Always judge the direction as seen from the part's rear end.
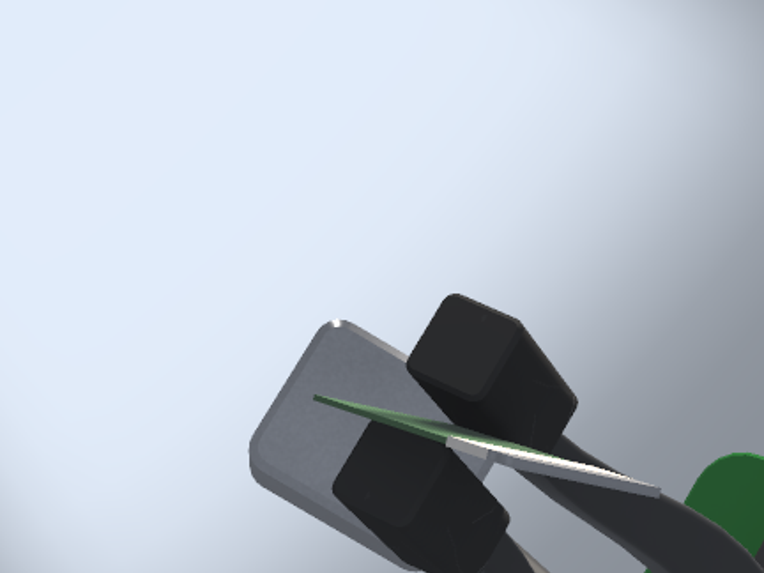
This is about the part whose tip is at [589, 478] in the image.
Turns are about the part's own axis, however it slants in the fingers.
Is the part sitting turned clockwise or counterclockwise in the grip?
clockwise
